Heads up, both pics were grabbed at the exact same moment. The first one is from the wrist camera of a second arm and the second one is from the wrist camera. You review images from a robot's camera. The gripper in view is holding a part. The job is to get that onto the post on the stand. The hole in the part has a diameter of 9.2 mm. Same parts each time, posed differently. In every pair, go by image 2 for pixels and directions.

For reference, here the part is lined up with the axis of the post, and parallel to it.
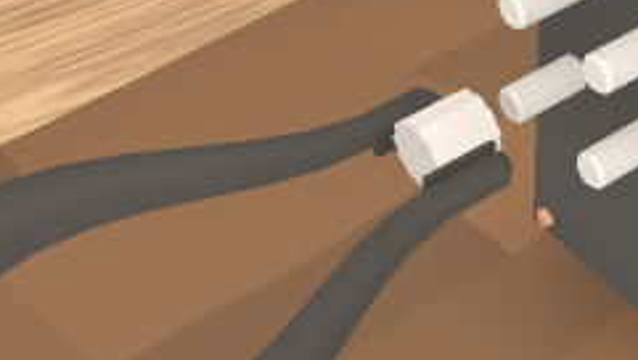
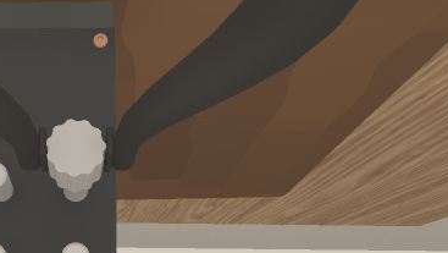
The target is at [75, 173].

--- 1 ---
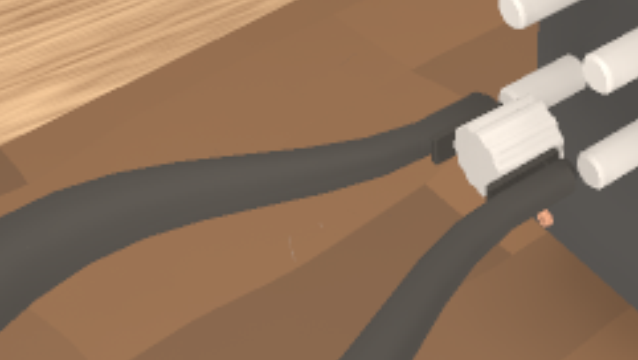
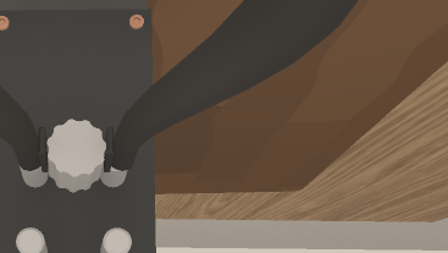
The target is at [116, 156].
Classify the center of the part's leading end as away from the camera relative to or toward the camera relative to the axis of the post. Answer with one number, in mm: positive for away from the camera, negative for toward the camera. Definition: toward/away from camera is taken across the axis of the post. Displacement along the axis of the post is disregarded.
-5
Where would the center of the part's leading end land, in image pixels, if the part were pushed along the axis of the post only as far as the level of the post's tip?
[74, 167]
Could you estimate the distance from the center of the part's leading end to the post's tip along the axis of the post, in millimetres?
2

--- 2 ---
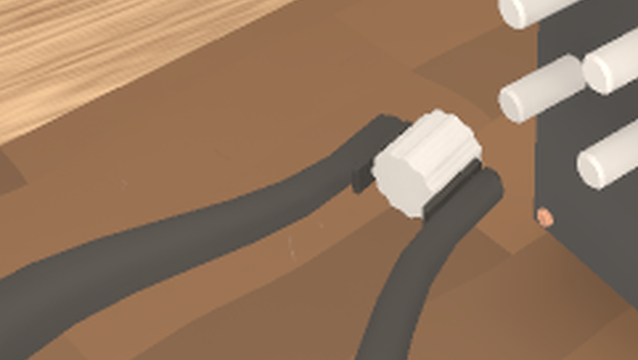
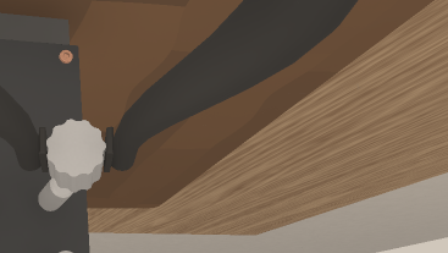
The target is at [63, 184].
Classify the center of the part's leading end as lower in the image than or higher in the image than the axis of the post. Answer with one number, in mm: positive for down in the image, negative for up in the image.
-1
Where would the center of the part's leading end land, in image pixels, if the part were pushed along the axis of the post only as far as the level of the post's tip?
[62, 180]
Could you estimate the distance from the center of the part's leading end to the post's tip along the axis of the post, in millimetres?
16

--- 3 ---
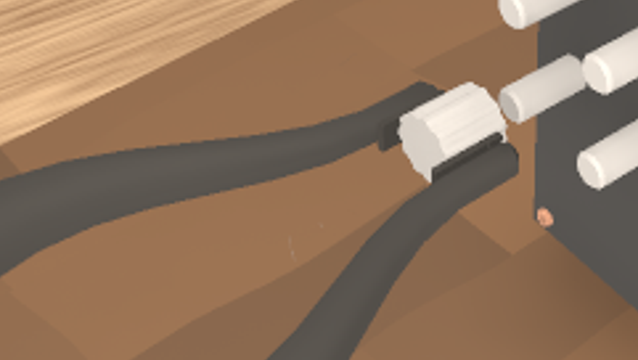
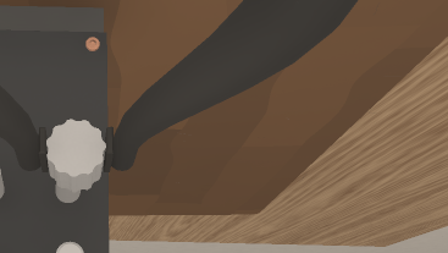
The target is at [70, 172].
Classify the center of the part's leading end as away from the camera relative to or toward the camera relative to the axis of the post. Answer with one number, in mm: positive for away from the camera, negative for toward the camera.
0
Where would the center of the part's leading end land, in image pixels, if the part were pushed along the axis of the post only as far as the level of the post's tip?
[74, 172]
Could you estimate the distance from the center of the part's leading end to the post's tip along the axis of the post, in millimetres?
7
